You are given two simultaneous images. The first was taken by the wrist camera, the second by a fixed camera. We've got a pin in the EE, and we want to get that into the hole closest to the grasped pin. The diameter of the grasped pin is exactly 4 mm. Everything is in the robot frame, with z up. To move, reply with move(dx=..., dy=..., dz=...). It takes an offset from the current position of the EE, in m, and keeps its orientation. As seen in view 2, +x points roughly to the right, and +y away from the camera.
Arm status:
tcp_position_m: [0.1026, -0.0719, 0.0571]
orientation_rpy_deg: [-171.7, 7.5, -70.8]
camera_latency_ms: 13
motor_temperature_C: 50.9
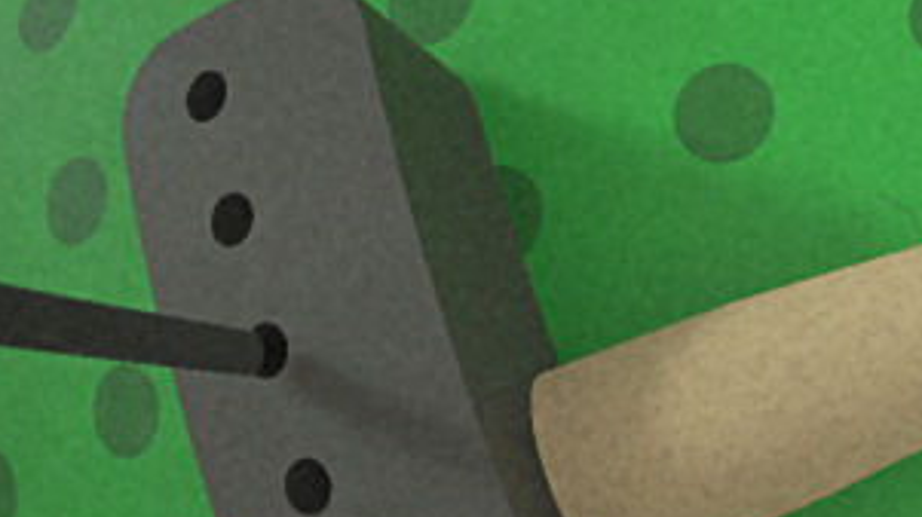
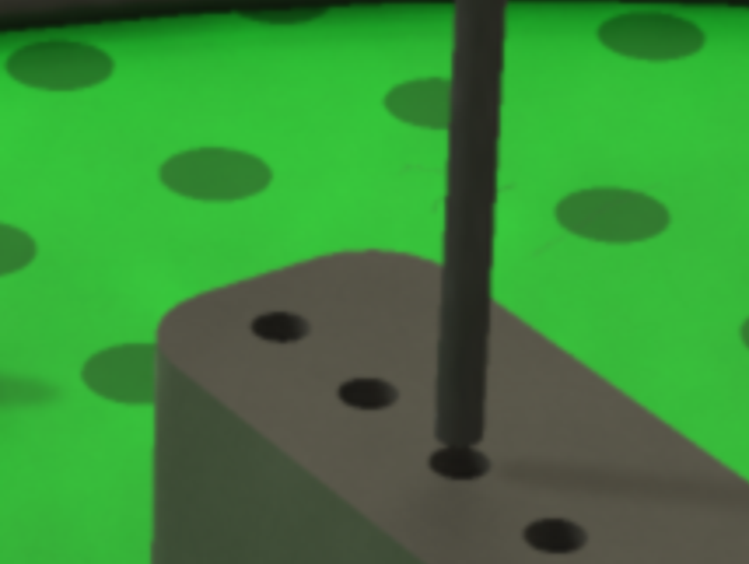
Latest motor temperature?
50.9 C
